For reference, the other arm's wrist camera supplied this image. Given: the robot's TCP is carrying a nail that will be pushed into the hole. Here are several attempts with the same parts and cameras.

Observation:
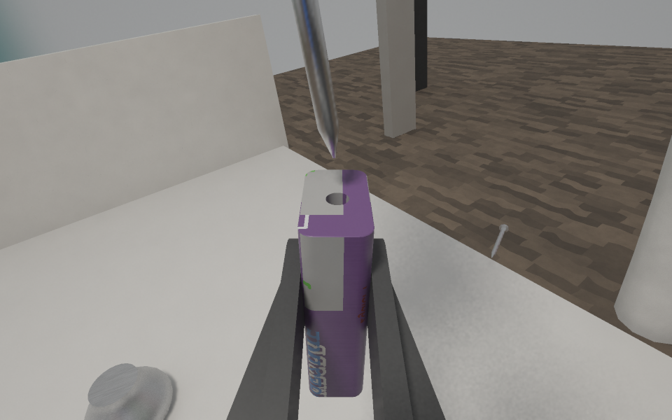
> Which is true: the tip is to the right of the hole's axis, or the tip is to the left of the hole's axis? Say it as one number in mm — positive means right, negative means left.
-0.8
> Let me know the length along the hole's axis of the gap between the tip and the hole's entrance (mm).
10.7 mm

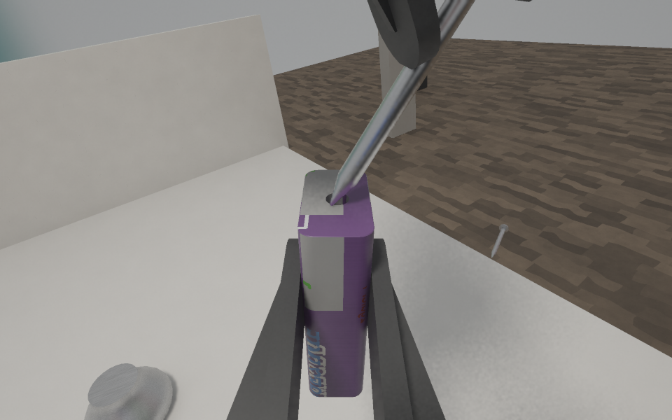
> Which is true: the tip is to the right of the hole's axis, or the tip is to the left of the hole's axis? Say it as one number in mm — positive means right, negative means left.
-1.7
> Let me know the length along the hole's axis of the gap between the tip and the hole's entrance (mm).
0.4 mm

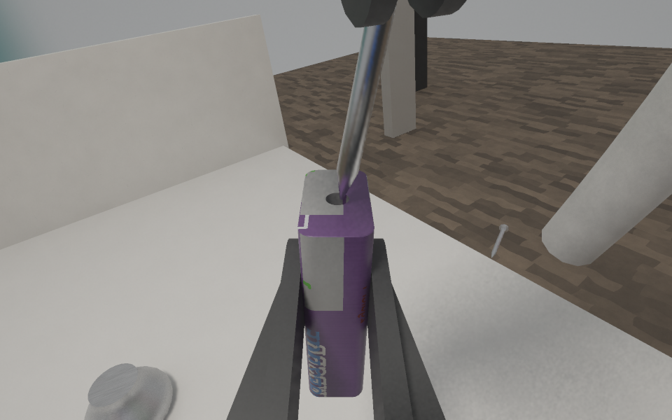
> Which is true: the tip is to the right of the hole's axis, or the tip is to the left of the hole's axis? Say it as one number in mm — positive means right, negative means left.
1.0
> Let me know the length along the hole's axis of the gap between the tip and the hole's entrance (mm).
1.9 mm

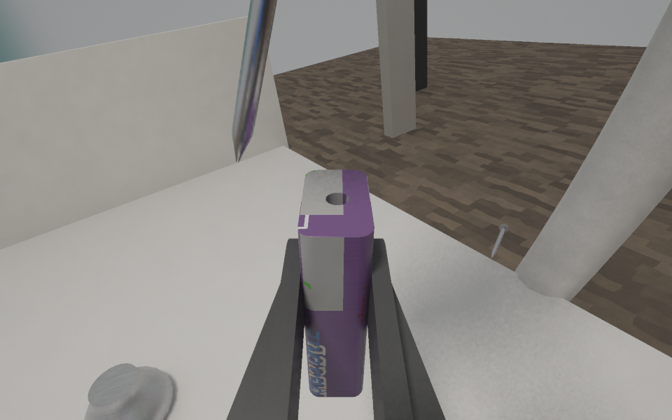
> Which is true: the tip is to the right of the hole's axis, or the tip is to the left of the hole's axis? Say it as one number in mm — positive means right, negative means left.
-25.3
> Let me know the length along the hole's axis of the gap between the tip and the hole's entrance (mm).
8.7 mm

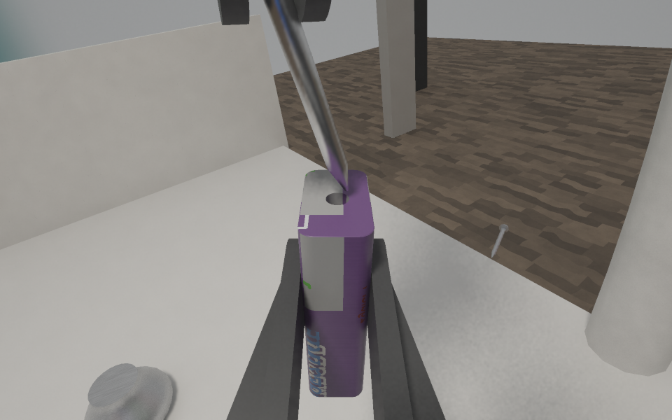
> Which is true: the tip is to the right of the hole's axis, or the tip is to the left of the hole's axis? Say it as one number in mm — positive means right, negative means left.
2.4
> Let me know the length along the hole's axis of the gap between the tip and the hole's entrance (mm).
2.1 mm

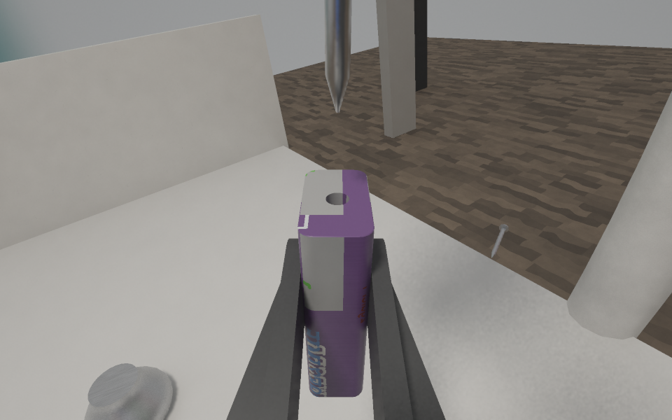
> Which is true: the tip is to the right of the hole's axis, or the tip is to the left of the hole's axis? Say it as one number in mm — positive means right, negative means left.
0.0
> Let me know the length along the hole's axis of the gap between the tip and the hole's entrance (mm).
23.5 mm
